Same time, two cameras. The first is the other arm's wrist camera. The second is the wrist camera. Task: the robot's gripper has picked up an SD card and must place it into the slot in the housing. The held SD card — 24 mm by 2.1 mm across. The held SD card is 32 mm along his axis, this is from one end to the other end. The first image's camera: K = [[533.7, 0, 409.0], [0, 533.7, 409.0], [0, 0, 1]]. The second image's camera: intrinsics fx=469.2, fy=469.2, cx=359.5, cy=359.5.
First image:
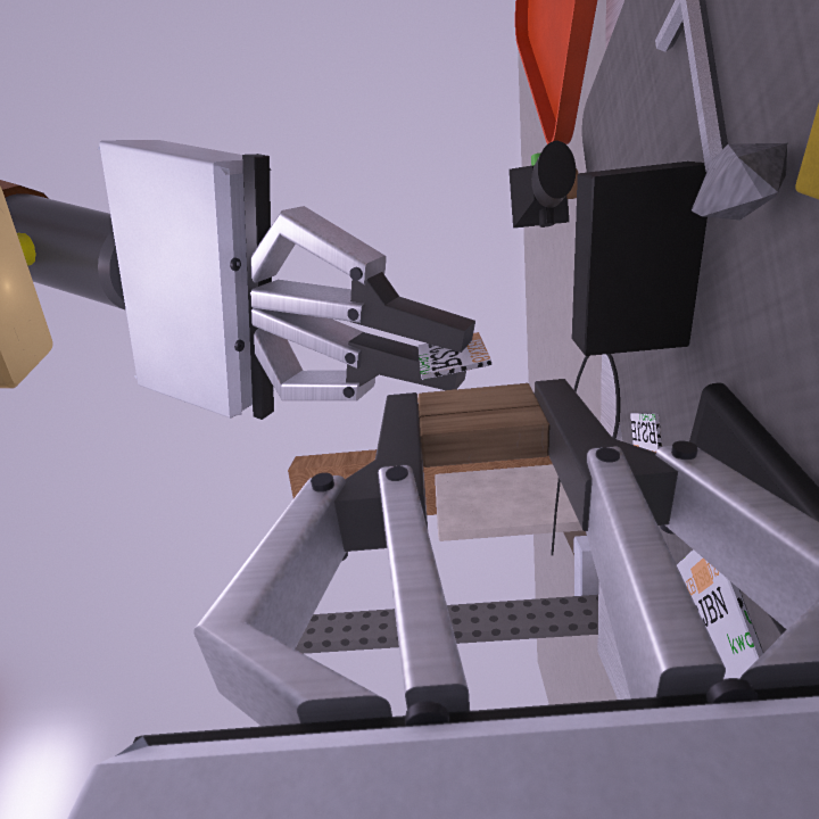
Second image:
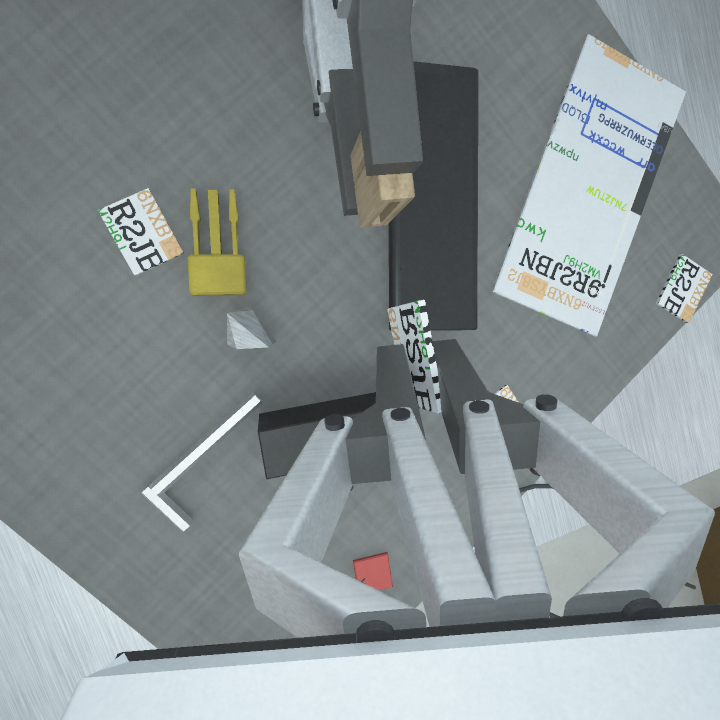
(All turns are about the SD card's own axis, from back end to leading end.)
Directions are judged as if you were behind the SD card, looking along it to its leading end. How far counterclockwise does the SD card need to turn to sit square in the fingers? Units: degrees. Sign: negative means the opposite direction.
+19
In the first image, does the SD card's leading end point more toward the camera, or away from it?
toward
